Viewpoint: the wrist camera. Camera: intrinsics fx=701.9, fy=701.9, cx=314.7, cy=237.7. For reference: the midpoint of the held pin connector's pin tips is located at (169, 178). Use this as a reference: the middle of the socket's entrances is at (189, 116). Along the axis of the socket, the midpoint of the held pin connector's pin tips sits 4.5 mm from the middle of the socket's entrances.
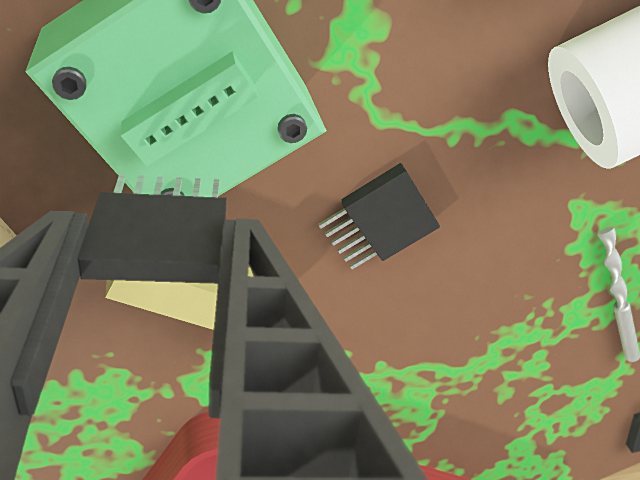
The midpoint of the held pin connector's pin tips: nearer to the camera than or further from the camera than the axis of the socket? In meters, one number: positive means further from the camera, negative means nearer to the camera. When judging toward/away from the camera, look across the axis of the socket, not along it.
0.0105
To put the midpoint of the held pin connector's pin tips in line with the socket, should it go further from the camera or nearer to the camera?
Nearer
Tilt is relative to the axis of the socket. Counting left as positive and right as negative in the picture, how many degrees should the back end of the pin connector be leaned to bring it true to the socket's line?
-8°
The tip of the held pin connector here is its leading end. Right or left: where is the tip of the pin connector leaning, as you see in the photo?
right
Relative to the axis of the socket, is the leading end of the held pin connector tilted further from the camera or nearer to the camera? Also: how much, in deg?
3° nearer
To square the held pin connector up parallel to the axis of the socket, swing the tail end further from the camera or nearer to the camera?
Nearer
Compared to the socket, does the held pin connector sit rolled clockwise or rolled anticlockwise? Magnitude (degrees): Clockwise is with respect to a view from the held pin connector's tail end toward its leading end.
34° clockwise
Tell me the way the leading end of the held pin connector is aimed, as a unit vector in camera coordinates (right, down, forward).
[-0.05, -0.61, 0.79]
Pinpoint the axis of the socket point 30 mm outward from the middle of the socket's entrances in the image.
(199, 200)
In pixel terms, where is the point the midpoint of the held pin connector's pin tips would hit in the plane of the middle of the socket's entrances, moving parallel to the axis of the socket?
(169, 167)
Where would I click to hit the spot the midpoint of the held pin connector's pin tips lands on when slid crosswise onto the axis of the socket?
(191, 127)
